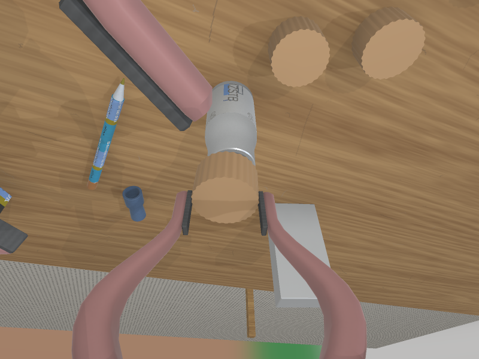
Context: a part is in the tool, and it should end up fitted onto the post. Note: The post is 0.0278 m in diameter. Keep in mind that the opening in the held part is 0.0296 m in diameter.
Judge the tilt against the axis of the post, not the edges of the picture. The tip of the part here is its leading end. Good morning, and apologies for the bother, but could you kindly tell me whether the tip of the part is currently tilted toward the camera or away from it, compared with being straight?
Away
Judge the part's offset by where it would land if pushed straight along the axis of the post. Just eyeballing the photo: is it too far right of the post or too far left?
It's too far left.
